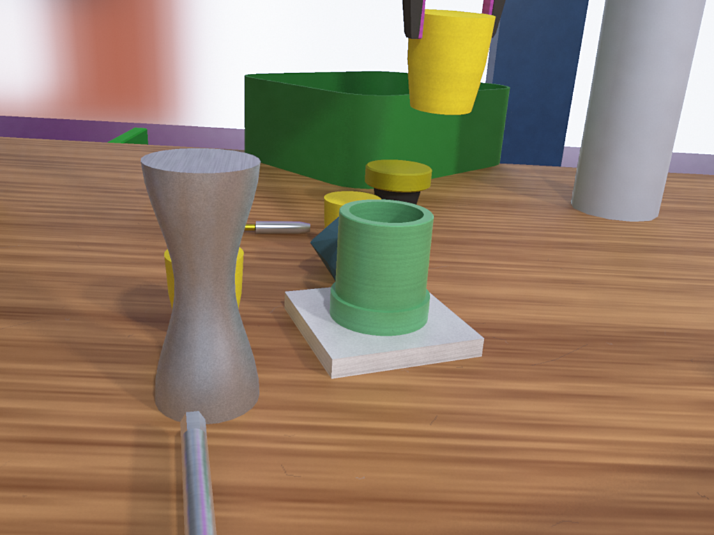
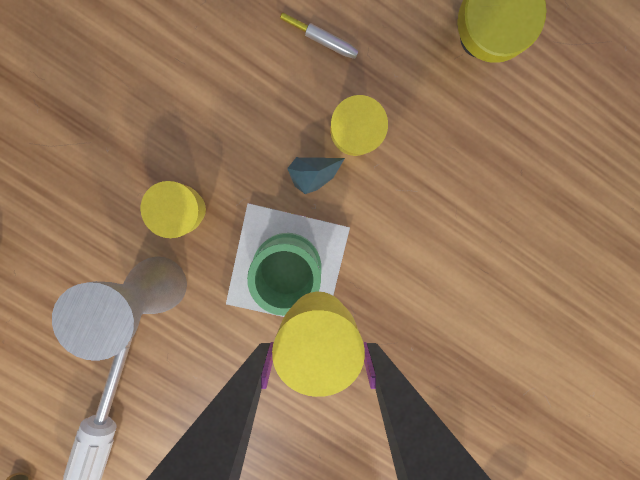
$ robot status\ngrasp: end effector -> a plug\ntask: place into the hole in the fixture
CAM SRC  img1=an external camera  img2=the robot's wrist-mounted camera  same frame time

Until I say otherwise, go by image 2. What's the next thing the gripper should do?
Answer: Tilt the plug's back end 2.2° to the right and 4.1° toward the top of the picture, pivoting on its leading end. Move the plug 16.4 mm to the left and 8.4 mm toward the top of the picture. Then guide it straight in.
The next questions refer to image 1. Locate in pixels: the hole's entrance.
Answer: [386, 211]
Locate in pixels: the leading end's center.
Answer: [440, 107]
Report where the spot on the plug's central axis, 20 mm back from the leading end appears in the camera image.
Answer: [447, 54]
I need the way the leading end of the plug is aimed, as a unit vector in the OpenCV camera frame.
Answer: [-0.06, 0.90, 0.43]
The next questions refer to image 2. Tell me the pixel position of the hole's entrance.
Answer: [284, 280]
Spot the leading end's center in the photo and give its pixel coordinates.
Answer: [318, 318]
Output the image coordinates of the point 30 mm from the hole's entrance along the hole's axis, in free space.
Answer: [281, 292]
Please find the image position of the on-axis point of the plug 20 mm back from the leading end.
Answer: [318, 337]
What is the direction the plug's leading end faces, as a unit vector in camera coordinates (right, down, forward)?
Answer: [0.00, -0.19, 0.98]
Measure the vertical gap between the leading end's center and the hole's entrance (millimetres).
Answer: 42.7
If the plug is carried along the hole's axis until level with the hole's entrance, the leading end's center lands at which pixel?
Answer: [315, 295]
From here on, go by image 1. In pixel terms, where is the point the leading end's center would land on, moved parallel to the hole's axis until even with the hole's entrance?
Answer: [430, 212]
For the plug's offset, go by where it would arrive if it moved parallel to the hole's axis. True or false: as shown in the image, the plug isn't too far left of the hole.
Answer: True
